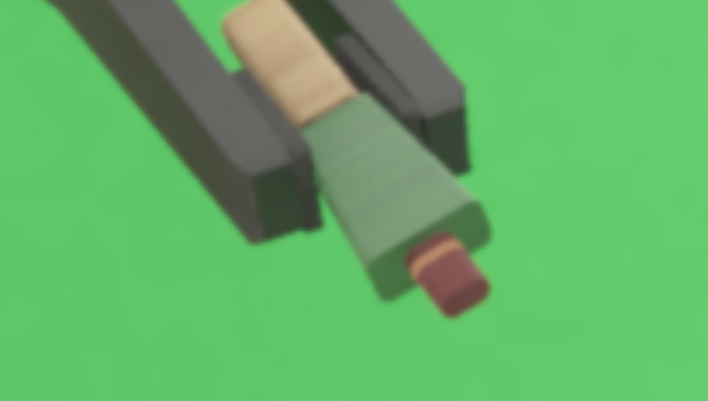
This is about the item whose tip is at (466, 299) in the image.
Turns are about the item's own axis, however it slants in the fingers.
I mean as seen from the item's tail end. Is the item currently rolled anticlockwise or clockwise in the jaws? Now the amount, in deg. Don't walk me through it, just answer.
Clockwise, 15°

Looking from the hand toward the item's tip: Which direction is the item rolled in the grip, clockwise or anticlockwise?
Clockwise

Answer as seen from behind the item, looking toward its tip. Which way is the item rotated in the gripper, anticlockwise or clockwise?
Clockwise

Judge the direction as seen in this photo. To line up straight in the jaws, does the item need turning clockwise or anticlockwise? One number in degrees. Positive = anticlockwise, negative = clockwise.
-15
